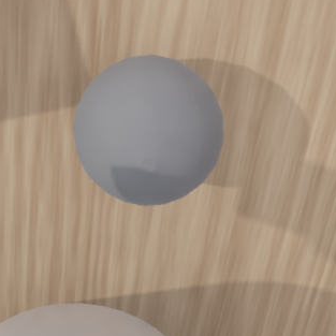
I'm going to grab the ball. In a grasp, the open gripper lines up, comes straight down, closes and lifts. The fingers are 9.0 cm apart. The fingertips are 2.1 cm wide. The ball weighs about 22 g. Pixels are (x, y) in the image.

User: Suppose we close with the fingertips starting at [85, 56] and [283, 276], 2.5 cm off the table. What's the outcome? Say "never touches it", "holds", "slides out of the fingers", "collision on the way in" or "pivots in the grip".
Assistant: holds
